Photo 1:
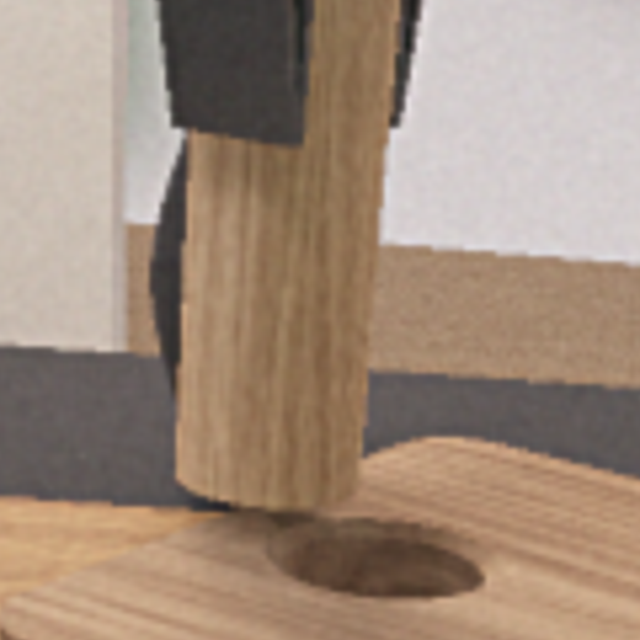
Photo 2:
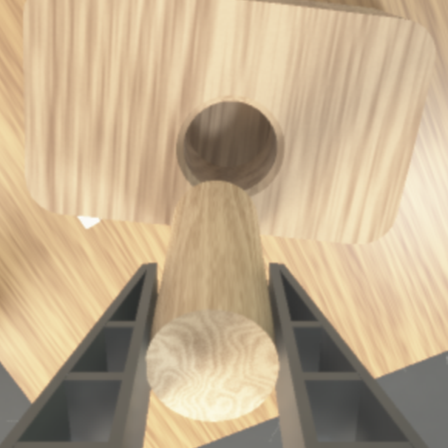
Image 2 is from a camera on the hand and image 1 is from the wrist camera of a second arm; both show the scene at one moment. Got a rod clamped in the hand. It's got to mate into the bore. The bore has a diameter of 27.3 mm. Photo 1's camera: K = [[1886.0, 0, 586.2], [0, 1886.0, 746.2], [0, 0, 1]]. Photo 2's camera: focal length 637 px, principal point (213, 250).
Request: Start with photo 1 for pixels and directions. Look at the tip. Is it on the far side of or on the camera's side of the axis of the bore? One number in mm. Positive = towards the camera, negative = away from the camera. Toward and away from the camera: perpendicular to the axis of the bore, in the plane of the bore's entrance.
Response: -12.3
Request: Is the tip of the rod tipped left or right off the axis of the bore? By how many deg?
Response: left, 1°
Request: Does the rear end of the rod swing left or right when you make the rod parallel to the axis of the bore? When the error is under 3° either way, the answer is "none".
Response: none
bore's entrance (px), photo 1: (383, 556)
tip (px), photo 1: (267, 479)
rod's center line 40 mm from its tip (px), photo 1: (287, 178)
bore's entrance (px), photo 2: (230, 149)
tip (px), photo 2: (215, 221)
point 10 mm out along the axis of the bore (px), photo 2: (231, 160)
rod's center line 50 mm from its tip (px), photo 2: (213, 303)
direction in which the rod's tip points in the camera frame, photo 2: [0.01, -0.40, 0.91]
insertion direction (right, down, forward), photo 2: [0.00, -0.42, 0.91]
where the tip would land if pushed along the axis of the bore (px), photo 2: (215, 214)
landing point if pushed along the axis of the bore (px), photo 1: (266, 518)
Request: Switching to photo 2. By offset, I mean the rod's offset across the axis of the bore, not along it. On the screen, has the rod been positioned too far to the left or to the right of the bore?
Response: It has been positioned too far to the left.
